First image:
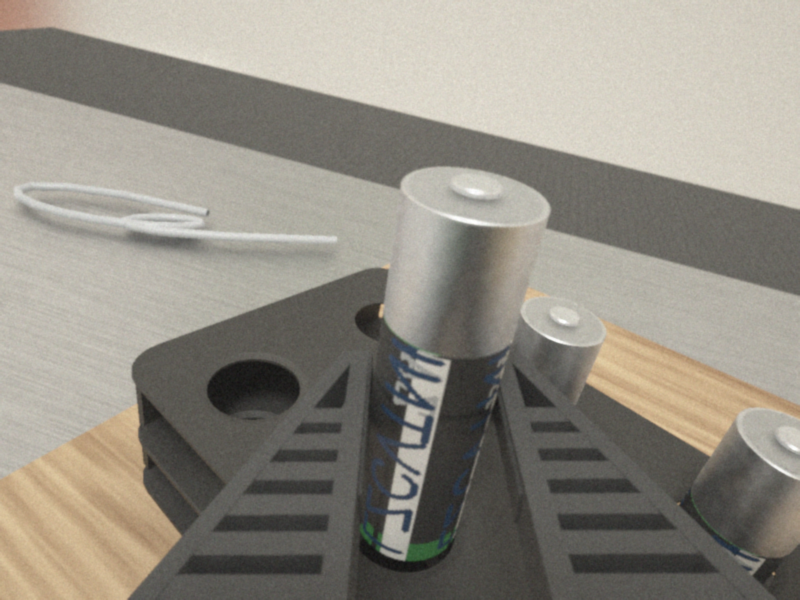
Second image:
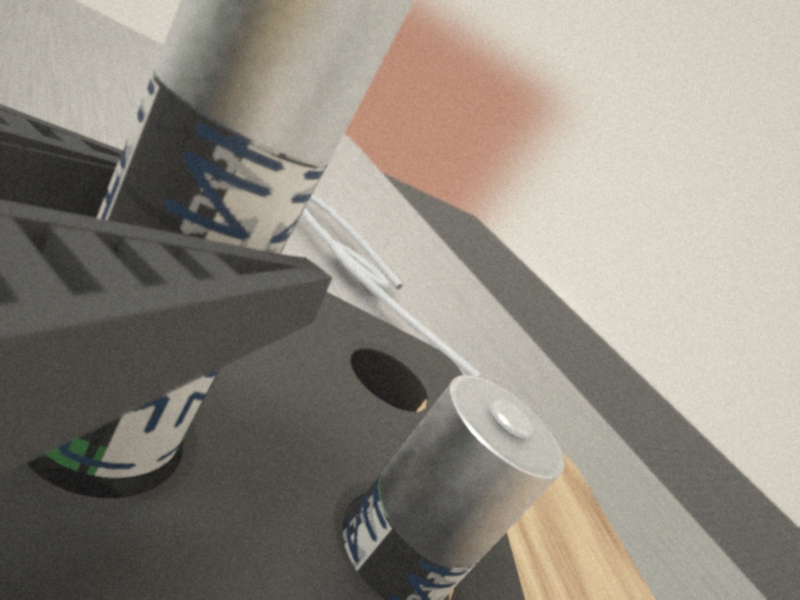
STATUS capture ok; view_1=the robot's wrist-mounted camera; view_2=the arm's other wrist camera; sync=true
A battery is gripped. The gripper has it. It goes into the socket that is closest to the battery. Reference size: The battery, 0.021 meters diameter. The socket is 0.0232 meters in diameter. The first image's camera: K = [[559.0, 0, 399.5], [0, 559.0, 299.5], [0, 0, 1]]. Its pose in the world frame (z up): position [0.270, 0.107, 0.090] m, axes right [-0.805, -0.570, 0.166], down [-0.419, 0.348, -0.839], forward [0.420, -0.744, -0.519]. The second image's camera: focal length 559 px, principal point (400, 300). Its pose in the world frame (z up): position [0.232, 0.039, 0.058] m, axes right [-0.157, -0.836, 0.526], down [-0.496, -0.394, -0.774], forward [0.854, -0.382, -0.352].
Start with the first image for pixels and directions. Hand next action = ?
It's lined up and straight, so slide it straight in.
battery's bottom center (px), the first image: (406, 514)
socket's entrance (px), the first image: (402, 517)
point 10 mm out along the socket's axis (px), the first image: (410, 485)
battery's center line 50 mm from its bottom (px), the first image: (450, 311)
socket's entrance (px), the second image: (107, 429)
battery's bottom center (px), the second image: (108, 421)
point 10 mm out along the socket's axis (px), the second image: (131, 379)
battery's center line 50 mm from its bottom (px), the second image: (252, 105)
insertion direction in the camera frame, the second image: [-0.53, 0.77, 0.35]
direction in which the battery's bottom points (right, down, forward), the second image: [-0.51, 0.79, 0.34]
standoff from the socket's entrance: 2 mm
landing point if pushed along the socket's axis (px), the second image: (102, 432)
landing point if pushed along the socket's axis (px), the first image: (404, 521)

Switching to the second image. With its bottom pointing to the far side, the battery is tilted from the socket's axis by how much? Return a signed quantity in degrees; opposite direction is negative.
-2

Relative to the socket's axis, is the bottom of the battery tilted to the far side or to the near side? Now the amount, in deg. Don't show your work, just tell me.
near side, 2°
